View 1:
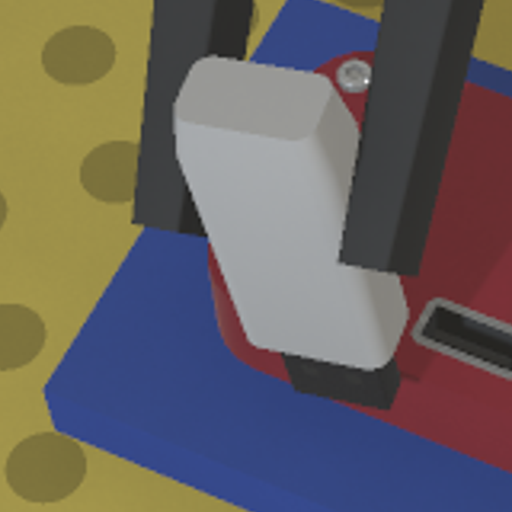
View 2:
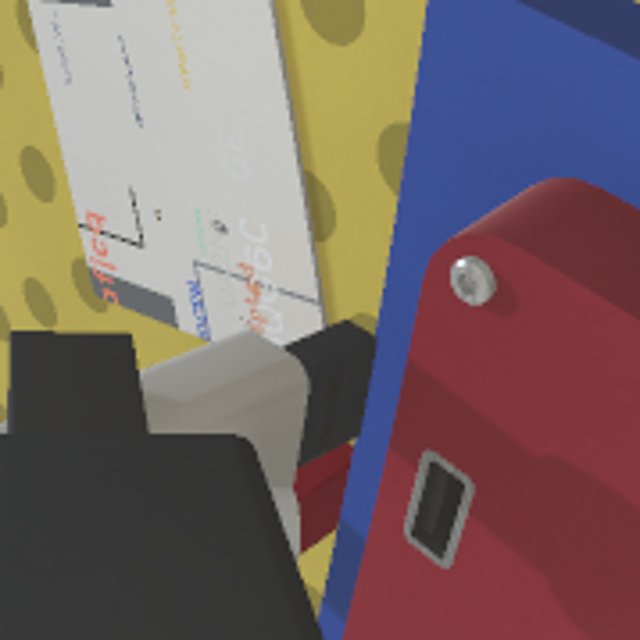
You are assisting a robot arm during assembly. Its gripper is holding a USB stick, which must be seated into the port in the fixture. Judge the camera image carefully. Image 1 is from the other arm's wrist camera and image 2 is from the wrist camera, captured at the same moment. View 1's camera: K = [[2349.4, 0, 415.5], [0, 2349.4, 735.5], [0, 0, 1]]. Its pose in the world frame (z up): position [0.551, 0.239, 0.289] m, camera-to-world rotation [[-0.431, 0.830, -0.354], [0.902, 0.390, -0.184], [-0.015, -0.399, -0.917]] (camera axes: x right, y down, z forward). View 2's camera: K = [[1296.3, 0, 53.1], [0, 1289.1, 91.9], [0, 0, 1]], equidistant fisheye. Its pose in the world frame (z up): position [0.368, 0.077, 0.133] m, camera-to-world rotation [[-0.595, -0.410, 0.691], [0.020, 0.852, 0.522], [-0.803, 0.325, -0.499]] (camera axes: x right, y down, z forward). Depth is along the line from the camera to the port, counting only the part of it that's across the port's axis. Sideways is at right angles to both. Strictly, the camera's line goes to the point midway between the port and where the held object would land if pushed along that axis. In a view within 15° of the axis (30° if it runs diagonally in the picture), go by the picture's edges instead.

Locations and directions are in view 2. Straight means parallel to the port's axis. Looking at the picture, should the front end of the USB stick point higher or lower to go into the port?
higher
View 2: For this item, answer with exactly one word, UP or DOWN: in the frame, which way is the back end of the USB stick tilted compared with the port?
UP
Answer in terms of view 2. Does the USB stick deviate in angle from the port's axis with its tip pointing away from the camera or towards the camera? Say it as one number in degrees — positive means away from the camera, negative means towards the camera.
6.5
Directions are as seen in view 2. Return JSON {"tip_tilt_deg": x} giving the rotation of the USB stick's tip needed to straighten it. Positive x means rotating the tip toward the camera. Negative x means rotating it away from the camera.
{"tip_tilt_deg": 6.5}
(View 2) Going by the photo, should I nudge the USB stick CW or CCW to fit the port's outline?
Nudge it 6.5° CW.
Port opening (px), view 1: [475, 338]
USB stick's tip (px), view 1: [347, 386]
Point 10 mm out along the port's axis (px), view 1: [476, 289]
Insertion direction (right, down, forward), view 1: [0.01, 0.40, 0.92]
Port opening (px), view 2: [437, 510]
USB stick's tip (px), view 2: [354, 377]
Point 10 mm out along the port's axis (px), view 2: [370, 562]
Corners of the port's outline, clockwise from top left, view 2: [430, 457], [466, 484], [443, 561], [410, 535]
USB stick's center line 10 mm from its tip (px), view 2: [282, 411]
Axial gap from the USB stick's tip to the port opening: 1.0 mm
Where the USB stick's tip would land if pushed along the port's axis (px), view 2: [361, 373]
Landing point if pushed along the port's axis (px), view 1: [348, 391]
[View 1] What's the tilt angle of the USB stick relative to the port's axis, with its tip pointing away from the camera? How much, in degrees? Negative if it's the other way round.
-2.2
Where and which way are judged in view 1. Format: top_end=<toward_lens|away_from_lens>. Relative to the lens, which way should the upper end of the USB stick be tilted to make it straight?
top_end=toward_lens
